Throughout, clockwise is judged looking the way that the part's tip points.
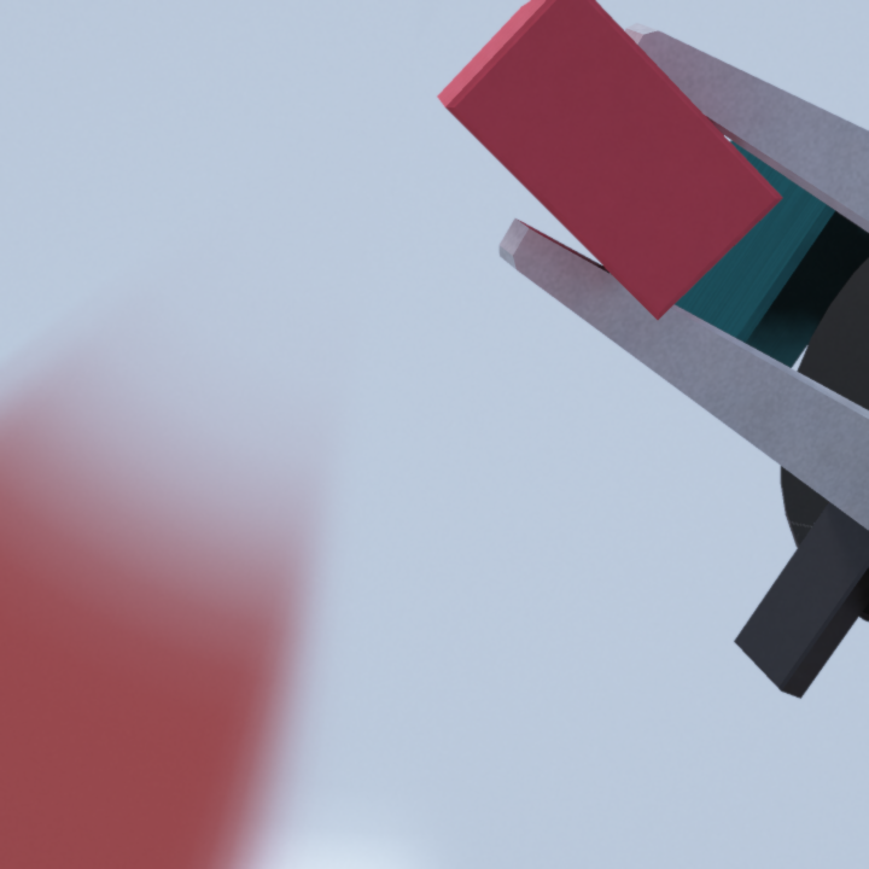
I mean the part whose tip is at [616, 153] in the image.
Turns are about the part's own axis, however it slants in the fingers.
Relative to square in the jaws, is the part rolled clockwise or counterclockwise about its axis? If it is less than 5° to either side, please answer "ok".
Counterclockwise
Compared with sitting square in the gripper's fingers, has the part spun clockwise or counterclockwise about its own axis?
Counterclockwise
